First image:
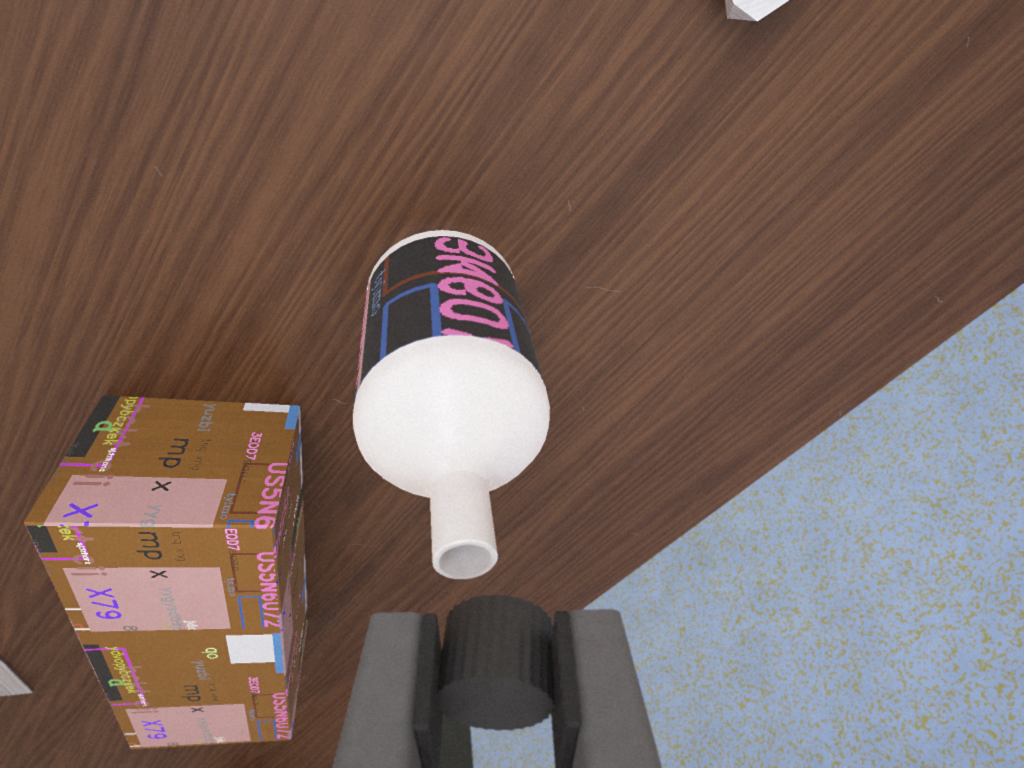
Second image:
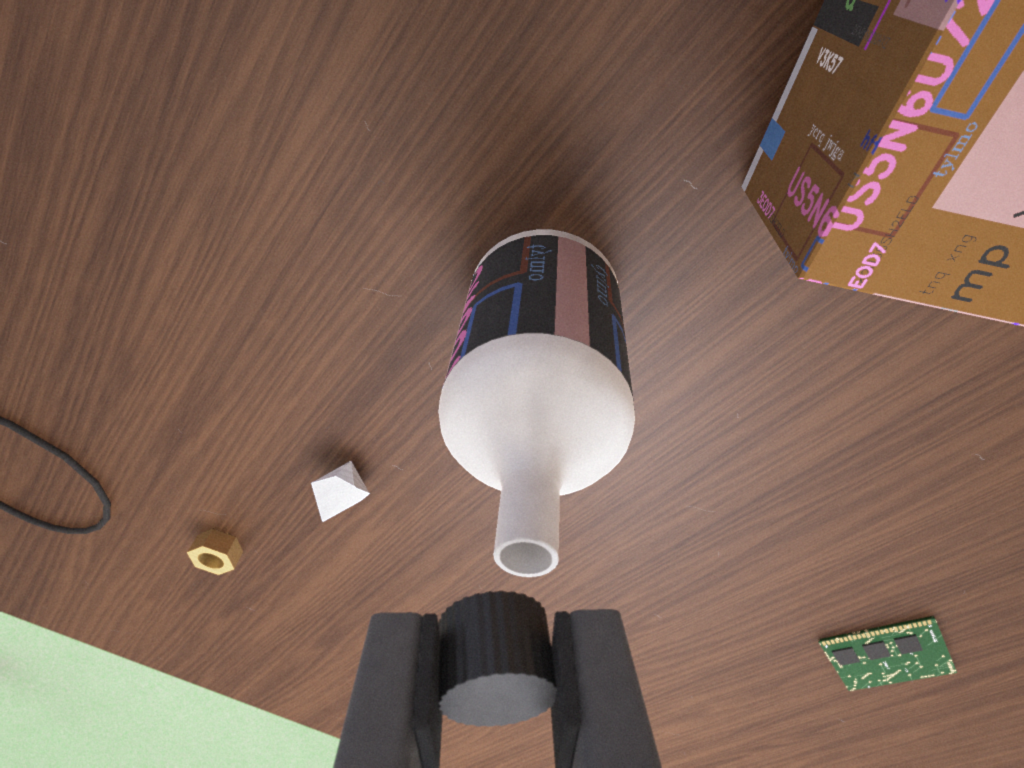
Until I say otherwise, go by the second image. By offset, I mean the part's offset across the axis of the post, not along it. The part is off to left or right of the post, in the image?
Left
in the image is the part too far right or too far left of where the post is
too far left
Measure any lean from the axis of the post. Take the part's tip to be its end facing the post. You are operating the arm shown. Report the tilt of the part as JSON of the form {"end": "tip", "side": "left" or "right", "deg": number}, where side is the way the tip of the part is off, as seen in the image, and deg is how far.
{"end": "tip", "side": "left", "deg": 10}
